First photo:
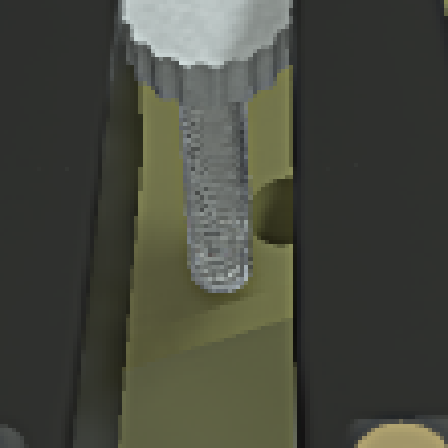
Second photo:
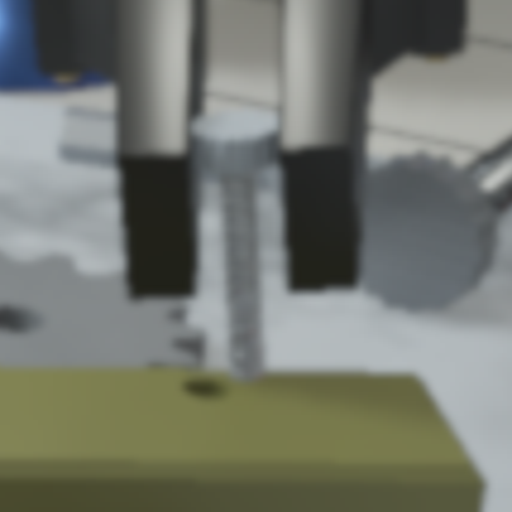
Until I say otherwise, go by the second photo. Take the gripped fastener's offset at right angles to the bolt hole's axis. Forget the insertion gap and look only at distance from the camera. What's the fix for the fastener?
Move it toward the camera.

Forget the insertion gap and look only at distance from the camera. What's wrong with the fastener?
Too far from the camera.

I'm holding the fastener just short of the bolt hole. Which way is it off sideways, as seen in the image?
Right.

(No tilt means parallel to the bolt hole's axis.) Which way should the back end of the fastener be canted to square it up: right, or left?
It should be canted right.
